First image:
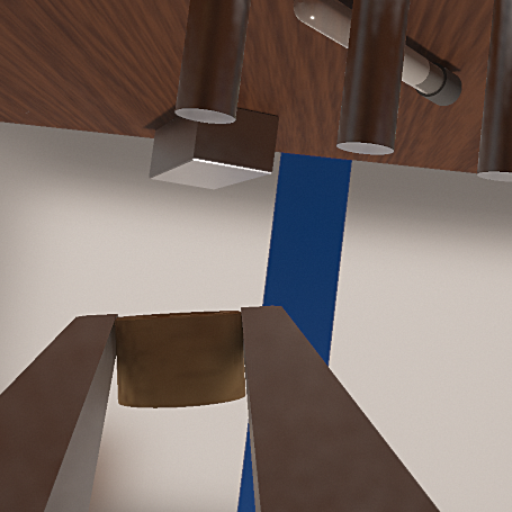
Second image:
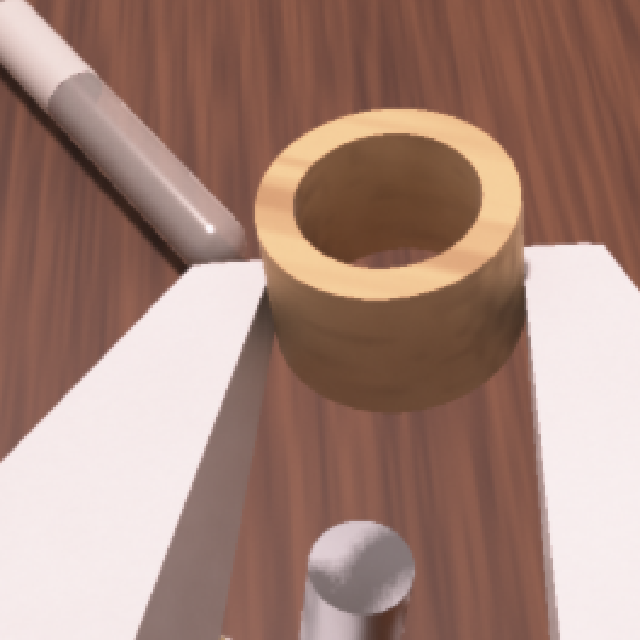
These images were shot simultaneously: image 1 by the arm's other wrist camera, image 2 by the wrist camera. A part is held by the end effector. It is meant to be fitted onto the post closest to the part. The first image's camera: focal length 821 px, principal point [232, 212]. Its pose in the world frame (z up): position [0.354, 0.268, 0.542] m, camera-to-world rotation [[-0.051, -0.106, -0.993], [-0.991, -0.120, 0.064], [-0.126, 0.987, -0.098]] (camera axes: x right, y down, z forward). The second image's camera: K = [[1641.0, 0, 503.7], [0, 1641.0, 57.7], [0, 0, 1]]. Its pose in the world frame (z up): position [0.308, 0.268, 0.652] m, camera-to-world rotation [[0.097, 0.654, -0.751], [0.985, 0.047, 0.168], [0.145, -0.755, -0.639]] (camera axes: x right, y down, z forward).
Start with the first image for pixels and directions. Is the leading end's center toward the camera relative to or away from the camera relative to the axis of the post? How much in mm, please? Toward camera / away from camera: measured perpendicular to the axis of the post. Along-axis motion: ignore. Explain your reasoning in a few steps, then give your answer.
The first image: leading end at [178, 314], post at [205, 116]
The second image: leading end at [400, 314], post at [361, 566]
Let g be the gap along the axis, d the offset away from the first image's camera, and s the offset to the right in the first image
s ≈ -0.1 mm
In the first image it looks 32.9 mm out along the axis: 0.98 g + 0.21 d = 32.9
In the second image it looks 20.4 mm out along the axis: 0.54 g + 0.84 d - 0.05 s = 20.4
Solving: g = 32.9 mm, d = 3.1 mm
=> away, 3.1 mm
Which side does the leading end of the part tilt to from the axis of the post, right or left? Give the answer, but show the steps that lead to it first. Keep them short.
Leading end at [178, 314]
10 mm back along its center line: [181, 375]
If it were straight, that would be at [170, 374]
The difference has a component of 10.7 px right
At about 6.08 px/mm, that's 10.7 / 6.08 = 1.8 mm
Its tail end leans asin(1.8 / 10) = 10° that way, so its leading end points left
=> left
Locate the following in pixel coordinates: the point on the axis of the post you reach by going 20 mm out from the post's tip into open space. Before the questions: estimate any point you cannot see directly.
[189, 235]
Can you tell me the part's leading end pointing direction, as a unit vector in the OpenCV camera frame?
[-0.05, -0.99, 0.09]
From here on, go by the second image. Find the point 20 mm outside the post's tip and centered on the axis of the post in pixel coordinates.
[382, 439]
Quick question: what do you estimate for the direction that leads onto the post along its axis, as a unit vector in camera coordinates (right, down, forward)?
[-0.15, 0.76, 0.64]
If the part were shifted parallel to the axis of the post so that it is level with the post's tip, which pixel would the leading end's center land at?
[365, 537]
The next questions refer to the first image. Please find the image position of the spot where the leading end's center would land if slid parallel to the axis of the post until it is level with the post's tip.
[204, 120]
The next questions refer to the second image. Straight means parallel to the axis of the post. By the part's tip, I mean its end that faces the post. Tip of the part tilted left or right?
Right
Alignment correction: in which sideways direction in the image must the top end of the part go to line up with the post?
Right
